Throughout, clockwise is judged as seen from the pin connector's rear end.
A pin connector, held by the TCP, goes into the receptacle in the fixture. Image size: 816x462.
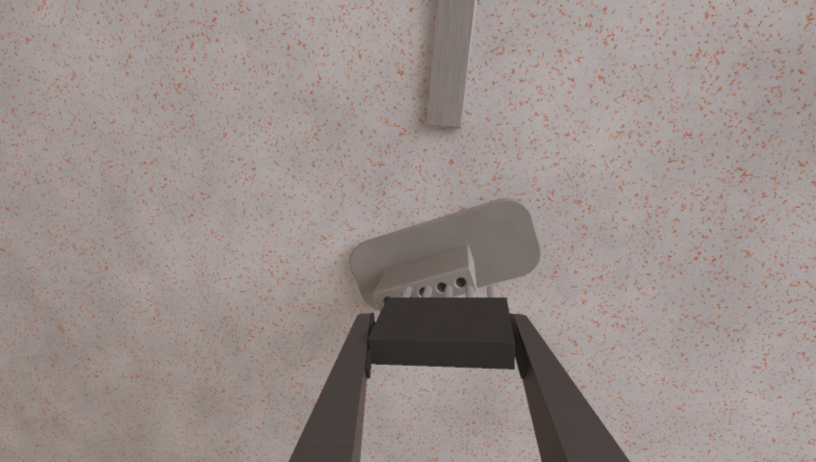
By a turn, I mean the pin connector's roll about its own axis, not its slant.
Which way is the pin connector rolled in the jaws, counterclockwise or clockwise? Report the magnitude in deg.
counterclockwise, 6 degrees
